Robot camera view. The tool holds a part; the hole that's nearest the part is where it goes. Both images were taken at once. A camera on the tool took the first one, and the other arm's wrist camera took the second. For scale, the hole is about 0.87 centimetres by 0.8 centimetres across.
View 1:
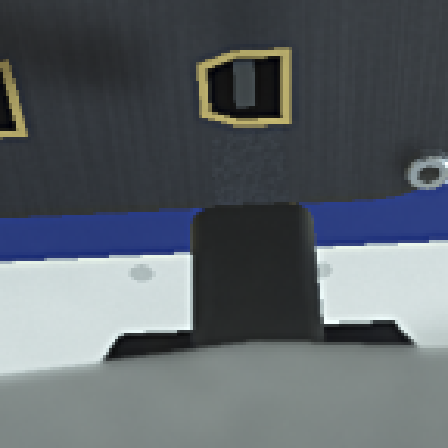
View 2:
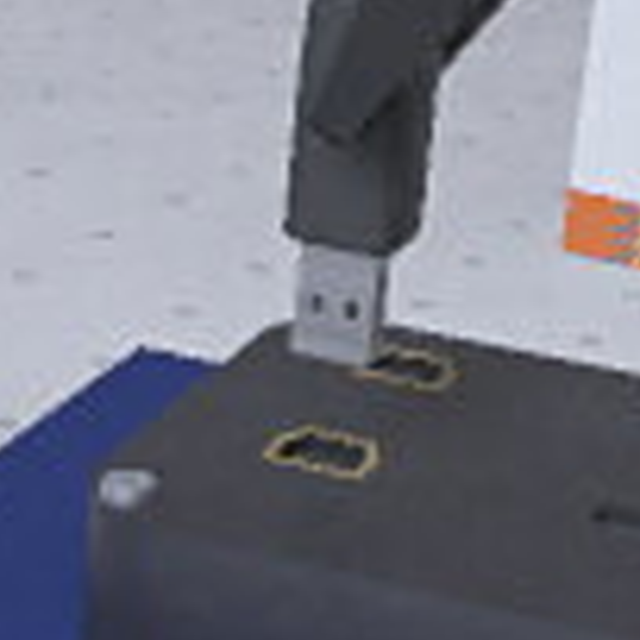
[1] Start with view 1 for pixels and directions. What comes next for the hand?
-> It's lined up and straight, so push it straight in.
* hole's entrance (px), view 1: (245, 89)
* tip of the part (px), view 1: (248, 156)
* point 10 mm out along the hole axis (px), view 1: (248, 153)
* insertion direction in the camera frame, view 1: [-0.05, -0.79, 0.61]
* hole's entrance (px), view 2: (325, 451)
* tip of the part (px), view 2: (339, 351)
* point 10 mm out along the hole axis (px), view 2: (335, 358)
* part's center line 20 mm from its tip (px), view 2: (360, 157)
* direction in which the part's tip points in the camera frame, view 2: [-0.09, 0.96, 0.28]
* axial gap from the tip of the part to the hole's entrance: 10.8 mm
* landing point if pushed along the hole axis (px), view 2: (328, 452)
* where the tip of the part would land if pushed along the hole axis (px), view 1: (244, 86)

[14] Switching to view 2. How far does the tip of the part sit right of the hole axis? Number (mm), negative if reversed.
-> +0.3

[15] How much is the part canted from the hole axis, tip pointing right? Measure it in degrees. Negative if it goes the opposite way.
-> 0
